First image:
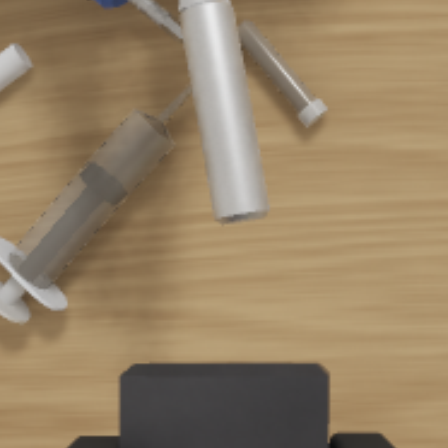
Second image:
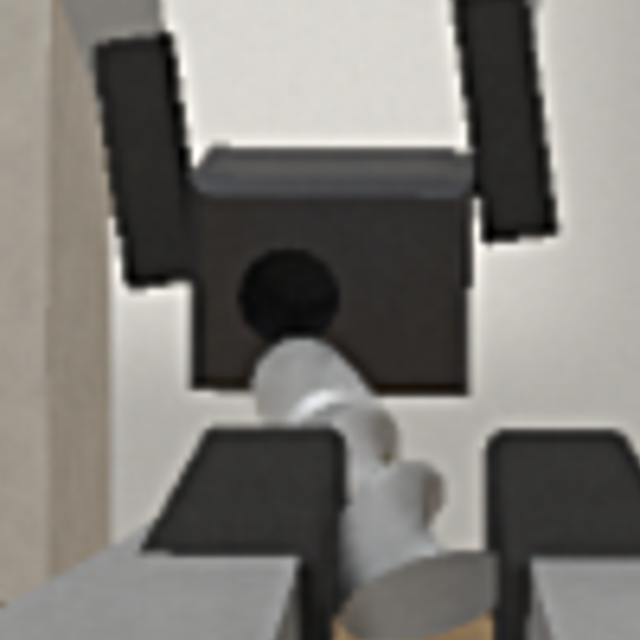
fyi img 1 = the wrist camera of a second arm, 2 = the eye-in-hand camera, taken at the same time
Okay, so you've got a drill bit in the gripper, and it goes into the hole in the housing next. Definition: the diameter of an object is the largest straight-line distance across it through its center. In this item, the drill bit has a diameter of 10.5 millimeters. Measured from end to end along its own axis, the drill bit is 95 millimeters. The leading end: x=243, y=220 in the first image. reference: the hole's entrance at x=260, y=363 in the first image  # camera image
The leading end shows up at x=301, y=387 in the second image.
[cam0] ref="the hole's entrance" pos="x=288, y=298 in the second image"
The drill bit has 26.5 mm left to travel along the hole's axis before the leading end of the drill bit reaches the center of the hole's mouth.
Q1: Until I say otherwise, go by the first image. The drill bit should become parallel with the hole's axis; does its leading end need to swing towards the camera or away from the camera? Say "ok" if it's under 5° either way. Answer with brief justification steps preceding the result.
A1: If it were straight, the drill bit would be seen about 101° from end-on
It's seen about 93° from end-on
Its rear end leans 101 - 93 = 8° towards the camera, so its leading end points away from the camera
Answer: towards
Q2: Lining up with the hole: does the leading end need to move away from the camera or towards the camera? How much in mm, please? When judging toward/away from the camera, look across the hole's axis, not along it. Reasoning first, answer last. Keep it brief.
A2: The first image: leading end at x=243, y=220, hole at x=260, y=363
The second image: leading end at x=301, y=387, hole at x=288, y=298
Let g be the gap along the axis, d the offset away from the first image's camera, and s the offset to the right in the first image
s ≈ -3.1 mm
In the first image it looks 26.5 mm out along the axis: 1.0 g + 0.01 d = 26.5
In the second image it looks 8.5 mm out along the axis: 0.24 g + 0.87 d + 0.42 s = 8.5
Solving: g = 26.5 mm, d = 4.0 mm
Answer: towards, 4.0 mm
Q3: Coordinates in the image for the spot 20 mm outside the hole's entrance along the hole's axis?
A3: x=260, y=251
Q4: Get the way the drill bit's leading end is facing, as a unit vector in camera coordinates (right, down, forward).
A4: [0.17, 0.98, 0.14]
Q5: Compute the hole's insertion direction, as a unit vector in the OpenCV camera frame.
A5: [0.00, 1.00, 0.01]
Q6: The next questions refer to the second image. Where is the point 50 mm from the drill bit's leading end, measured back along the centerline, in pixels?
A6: x=348, y=466
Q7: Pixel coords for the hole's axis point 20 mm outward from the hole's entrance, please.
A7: x=273, y=339
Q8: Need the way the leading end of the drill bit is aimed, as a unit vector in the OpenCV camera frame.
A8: [-0.16, -0.04, 0.99]
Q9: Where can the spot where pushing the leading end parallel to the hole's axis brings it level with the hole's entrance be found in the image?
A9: x=318, y=327
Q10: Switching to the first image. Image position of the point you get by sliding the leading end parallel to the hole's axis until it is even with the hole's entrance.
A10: x=243, y=362
